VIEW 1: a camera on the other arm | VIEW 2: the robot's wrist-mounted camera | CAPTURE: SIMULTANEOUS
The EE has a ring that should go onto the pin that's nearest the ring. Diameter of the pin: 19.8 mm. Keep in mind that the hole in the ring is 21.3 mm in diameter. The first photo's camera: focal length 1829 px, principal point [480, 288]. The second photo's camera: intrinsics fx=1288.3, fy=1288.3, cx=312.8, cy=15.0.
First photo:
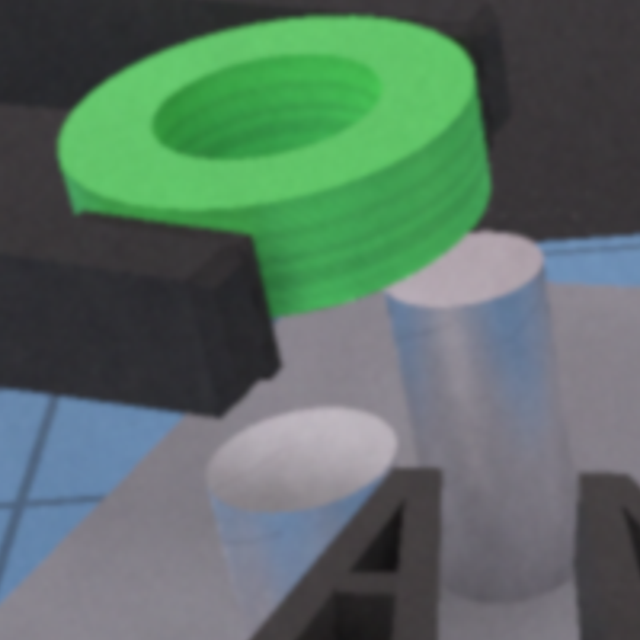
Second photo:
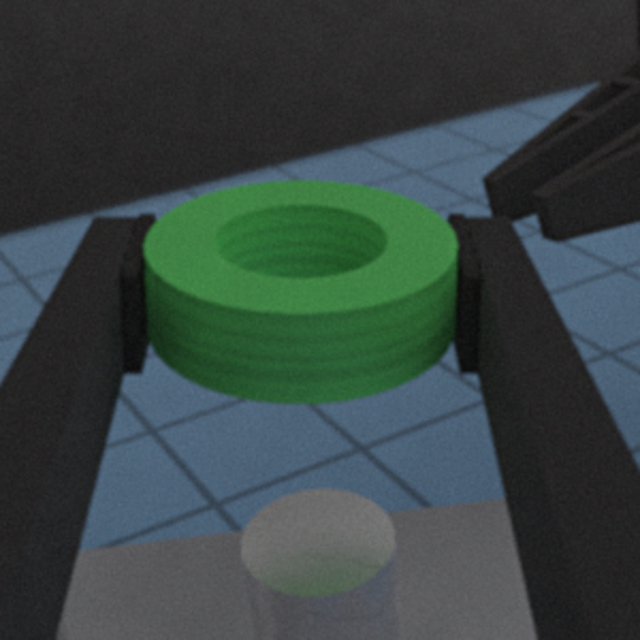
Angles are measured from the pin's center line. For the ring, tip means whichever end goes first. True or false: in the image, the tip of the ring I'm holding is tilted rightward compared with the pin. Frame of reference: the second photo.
False
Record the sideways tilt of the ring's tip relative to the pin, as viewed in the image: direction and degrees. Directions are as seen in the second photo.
Left, 4°
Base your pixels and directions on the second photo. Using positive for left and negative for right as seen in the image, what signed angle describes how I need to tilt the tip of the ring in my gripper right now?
-4°
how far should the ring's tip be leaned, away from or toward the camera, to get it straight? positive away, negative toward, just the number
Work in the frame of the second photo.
+3°
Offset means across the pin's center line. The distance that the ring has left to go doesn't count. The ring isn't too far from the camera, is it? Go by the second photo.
Yes, it is.
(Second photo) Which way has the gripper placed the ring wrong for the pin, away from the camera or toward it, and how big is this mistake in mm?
Away from the camera, 5.2 mm.
